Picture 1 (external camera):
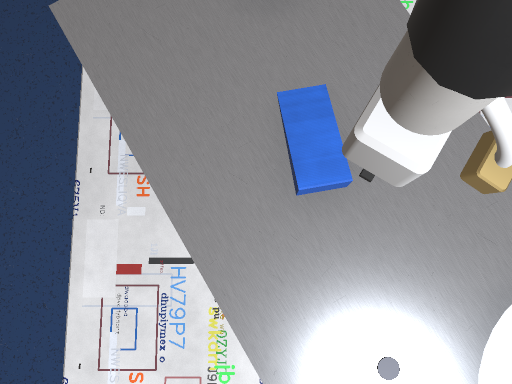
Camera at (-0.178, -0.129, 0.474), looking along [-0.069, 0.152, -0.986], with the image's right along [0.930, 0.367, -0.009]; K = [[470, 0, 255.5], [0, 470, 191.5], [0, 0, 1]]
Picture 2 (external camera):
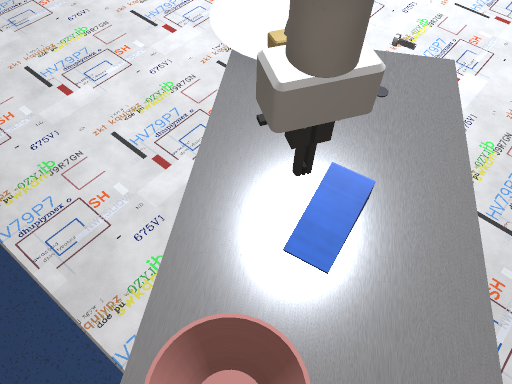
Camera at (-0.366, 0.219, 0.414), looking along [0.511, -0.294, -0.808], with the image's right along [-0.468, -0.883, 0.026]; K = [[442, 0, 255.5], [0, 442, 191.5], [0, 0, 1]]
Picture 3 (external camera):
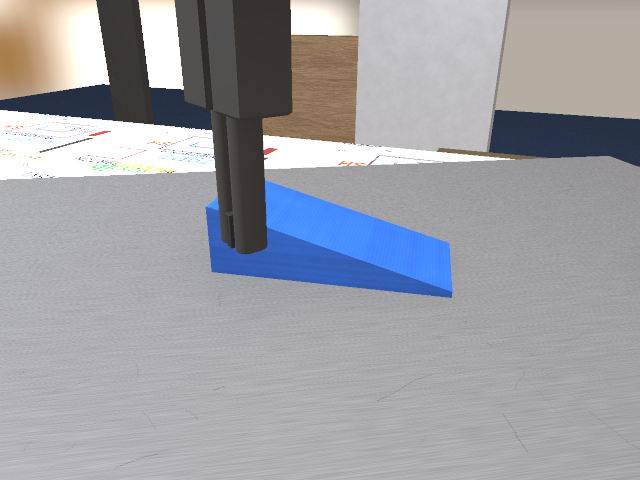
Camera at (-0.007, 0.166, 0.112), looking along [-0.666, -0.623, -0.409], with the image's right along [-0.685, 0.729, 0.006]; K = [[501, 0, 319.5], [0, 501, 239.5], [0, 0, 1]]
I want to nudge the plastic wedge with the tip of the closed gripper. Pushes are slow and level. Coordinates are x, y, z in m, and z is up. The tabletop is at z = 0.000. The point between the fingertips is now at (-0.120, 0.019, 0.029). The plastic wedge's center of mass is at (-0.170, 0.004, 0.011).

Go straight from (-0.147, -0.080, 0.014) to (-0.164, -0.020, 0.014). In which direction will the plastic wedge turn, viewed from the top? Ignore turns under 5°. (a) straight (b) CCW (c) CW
a
